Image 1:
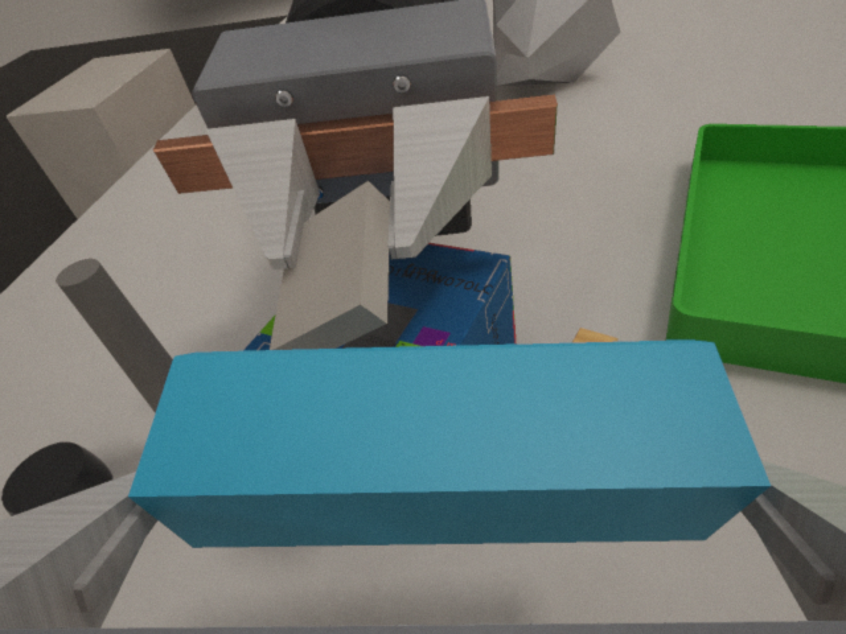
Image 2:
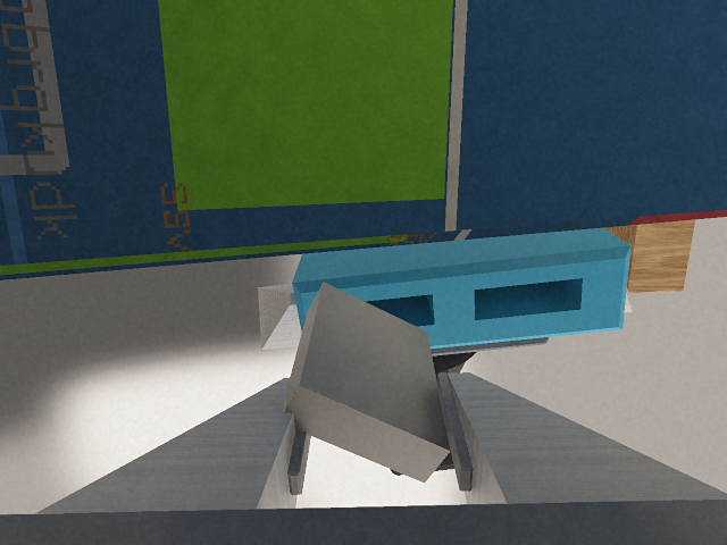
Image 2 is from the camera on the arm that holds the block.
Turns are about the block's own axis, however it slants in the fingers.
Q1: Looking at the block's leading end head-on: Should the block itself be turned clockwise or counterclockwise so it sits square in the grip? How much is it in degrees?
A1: 30° clockwise
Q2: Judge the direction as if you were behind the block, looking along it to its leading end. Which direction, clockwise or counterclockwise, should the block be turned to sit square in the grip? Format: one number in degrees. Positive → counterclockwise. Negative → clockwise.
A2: 30
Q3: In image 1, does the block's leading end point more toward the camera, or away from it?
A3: Toward
